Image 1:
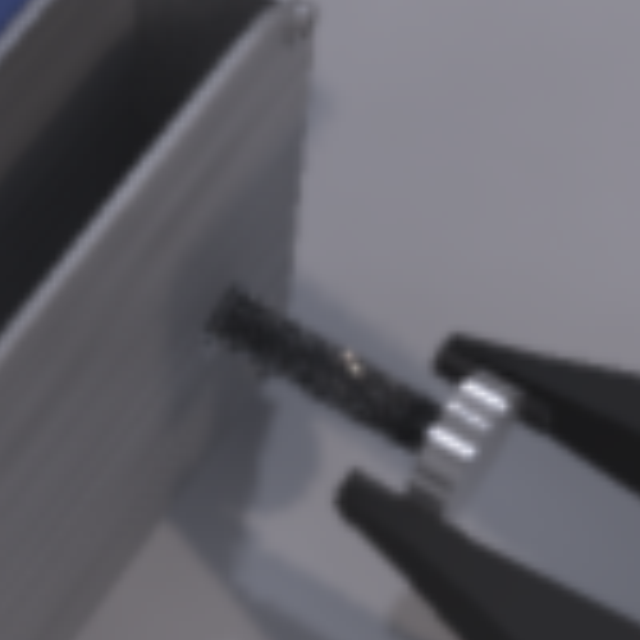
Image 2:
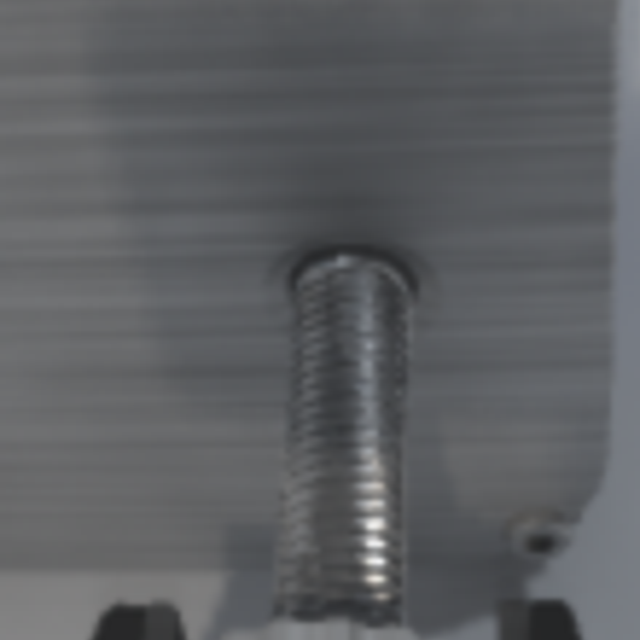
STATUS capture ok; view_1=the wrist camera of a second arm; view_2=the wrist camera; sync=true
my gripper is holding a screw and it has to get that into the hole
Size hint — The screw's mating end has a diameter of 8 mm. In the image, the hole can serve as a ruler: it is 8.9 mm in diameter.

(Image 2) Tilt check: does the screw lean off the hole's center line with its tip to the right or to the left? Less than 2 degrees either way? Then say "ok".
ok
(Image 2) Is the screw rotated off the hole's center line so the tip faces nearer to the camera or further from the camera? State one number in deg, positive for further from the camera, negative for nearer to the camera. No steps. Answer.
0
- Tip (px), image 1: (227, 315)
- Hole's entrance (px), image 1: (225, 317)
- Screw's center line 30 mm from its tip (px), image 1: (431, 431)
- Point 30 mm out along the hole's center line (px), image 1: (431, 431)
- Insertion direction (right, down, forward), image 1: [-0.83, -0.48, 0.28]
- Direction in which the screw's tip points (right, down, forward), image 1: [-0.82, -0.49, 0.28]
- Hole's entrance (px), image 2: (352, 297)
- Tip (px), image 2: (352, 292)
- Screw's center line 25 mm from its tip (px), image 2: (338, 608)
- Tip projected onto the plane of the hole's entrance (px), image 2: (352, 290)
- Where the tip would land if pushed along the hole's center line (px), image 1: (226, 314)
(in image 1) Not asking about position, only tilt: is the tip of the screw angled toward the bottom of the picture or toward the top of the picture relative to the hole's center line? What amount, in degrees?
Up, 1 degree
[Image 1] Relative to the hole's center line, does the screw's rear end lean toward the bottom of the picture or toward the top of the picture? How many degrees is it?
Down, 1 degree
